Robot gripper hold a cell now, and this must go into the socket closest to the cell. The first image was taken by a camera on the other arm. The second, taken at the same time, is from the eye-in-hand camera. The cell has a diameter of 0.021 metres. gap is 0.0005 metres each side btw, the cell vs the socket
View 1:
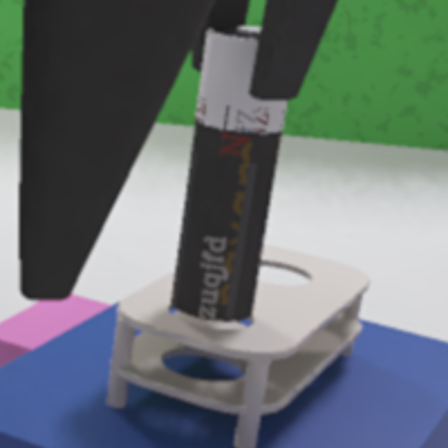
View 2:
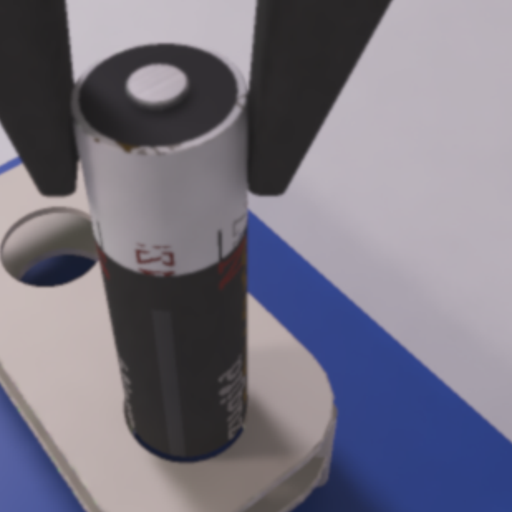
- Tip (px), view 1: (211, 308)
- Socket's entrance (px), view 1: (211, 313)
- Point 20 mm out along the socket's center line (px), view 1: (222, 239)
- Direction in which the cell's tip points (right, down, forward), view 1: [-0.08, 0.95, 0.30]
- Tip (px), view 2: (186, 400)
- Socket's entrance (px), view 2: (186, 403)
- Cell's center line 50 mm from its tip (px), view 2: (168, 205)
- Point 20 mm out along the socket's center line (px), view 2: (180, 338)
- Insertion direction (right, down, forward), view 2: [0.08, 0.72, 0.69]
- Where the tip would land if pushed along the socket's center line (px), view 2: (187, 405)
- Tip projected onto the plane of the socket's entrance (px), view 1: (210, 313)
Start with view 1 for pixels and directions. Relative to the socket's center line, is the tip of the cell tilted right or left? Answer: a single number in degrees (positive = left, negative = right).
0
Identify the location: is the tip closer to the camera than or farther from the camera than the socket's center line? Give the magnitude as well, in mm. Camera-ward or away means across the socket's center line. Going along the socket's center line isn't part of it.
Closer, 0.4 mm
